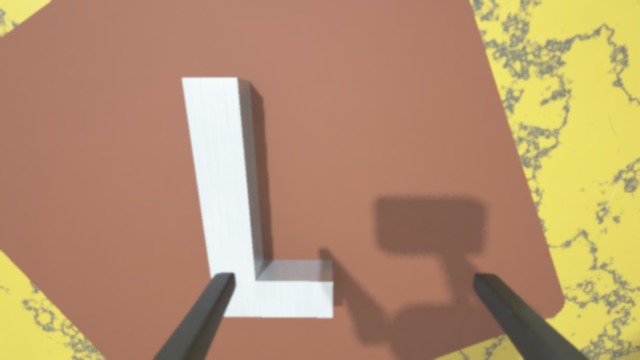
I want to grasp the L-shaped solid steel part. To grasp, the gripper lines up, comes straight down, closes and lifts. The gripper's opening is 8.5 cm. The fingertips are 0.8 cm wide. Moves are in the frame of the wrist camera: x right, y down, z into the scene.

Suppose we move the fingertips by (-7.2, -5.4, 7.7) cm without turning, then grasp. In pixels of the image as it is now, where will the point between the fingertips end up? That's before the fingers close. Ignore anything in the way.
(226, 151)

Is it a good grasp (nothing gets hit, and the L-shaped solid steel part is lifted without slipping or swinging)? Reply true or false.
false

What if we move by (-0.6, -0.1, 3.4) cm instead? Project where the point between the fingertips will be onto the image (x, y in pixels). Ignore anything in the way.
(331, 251)

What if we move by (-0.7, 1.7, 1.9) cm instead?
(331, 303)

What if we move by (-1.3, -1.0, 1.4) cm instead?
(317, 242)

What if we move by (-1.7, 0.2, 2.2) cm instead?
(309, 266)

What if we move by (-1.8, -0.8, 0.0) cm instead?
(304, 258)

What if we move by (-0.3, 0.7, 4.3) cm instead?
(337, 263)
